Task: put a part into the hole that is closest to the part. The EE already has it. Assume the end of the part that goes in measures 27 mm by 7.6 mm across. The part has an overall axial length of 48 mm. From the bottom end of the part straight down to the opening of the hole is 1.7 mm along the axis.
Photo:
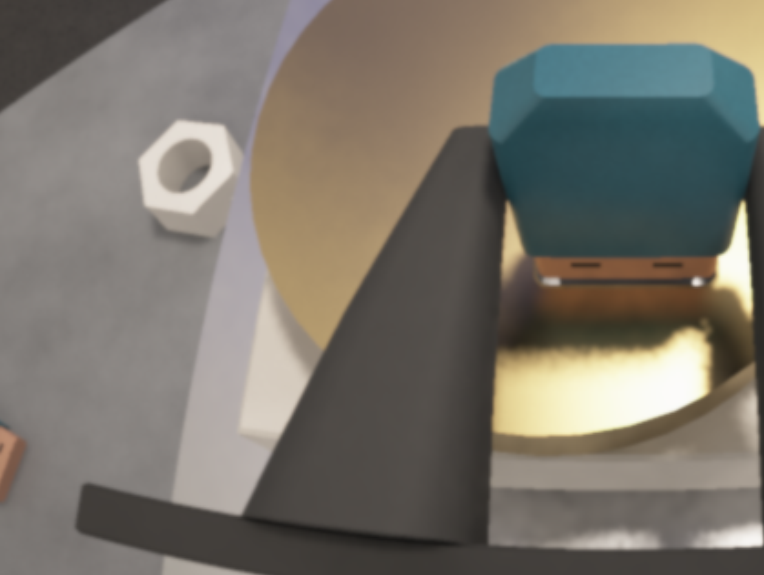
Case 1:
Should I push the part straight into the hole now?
Yes. It's lined up and straight, so guide it straight in.
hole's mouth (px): x=626, y=260
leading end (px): x=627, y=256
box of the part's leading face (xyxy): [537, 232, 716, 278]
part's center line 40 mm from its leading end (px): x=624, y=111
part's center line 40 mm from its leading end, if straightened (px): x=627, y=111
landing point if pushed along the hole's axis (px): x=627, y=260
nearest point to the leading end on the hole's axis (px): x=626, y=256
